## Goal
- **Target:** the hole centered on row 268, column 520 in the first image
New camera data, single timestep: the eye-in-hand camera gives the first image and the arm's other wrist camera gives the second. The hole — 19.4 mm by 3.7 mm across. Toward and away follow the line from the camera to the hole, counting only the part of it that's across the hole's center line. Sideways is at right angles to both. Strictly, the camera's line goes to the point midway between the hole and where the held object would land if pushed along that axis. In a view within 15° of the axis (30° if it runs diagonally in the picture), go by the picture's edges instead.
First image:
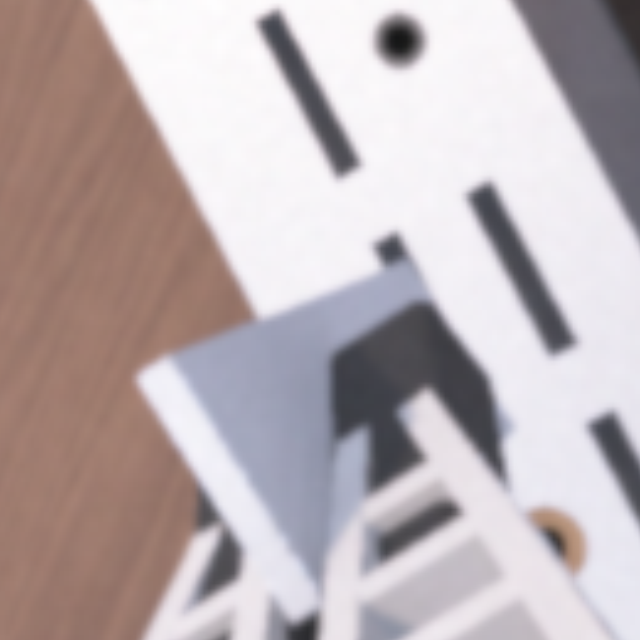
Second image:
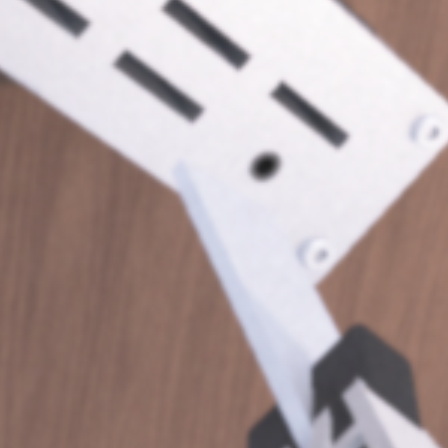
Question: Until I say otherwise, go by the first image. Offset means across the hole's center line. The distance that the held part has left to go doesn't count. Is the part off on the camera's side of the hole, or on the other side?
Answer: the camera's side
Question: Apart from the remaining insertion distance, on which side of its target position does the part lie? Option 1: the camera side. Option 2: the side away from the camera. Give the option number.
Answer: 1
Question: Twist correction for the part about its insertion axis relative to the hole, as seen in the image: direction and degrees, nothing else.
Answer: clockwise 5°
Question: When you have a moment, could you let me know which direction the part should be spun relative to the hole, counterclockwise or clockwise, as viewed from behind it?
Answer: Clockwise
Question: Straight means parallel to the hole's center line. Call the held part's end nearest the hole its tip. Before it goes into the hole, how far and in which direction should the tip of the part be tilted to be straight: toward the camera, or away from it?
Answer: 7° toward the camera
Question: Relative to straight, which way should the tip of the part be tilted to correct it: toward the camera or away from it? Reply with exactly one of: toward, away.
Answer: toward
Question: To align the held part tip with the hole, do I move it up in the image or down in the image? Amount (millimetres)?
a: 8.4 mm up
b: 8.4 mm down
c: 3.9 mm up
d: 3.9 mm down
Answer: c
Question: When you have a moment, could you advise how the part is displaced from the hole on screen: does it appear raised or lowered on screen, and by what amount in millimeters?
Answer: Lowered, 3.9 mm
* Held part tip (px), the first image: (451, 350)
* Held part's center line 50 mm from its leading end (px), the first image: (331, 426)
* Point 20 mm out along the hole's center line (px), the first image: (466, 295)
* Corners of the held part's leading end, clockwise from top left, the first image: (385, 273), (408, 258), (518, 429), (494, 443)
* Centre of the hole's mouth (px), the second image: (159, 87)
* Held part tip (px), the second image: (222, 190)
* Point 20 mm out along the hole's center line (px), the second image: (206, 146)
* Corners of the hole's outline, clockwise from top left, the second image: (125, 47), (207, 109), (192, 125), (110, 65)
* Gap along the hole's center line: 35.2 mm
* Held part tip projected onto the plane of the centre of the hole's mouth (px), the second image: (138, 80)
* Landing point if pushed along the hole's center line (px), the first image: (548, 297)
